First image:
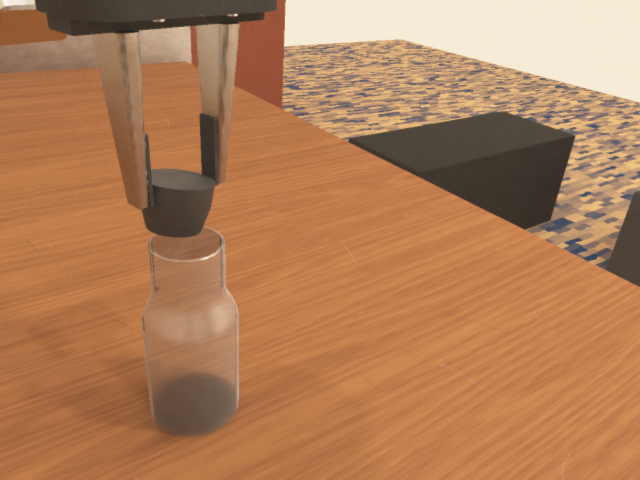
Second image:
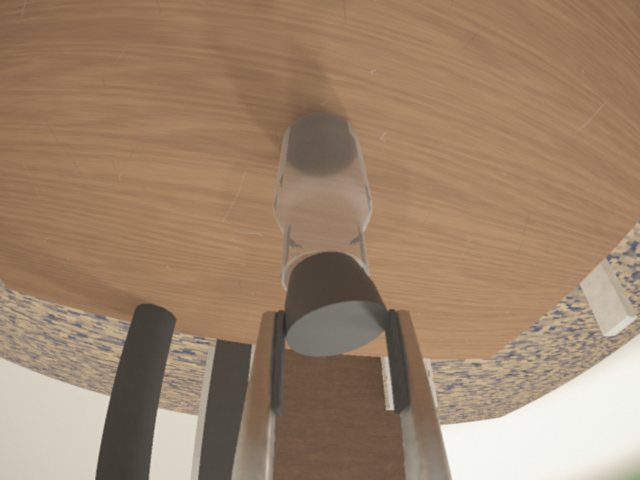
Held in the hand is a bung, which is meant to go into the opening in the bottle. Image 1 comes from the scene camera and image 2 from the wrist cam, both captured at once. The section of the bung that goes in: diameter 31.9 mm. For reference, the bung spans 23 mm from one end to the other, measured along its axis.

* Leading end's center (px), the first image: (173, 227)
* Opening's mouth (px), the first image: (186, 241)
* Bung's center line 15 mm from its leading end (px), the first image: (176, 196)
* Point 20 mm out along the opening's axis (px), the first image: (184, 202)
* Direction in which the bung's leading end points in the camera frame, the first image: [-0.16, 0.93, 0.34]
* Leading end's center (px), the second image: (324, 276)
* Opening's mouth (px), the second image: (325, 280)
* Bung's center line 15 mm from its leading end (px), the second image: (333, 310)
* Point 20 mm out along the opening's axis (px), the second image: (326, 325)
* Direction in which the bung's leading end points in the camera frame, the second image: [-0.18, -0.70, 0.69]
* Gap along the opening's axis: 4.4 mm
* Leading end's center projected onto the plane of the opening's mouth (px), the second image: (324, 266)
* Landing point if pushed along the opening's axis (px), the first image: (174, 235)
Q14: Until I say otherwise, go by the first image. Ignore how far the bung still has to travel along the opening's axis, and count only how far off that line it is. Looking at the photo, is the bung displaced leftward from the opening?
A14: Yes
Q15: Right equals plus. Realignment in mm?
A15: 5.4 mm
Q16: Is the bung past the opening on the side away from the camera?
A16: Yes
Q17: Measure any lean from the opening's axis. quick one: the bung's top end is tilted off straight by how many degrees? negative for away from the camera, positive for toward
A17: -7.4°
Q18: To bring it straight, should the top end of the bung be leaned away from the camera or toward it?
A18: Lean it 7.4 degrees toward the camera.
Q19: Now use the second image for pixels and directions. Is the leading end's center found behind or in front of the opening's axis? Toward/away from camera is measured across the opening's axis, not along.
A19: In front
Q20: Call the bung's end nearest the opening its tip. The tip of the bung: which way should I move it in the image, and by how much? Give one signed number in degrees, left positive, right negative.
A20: -10.5°
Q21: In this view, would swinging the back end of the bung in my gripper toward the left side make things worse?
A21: No
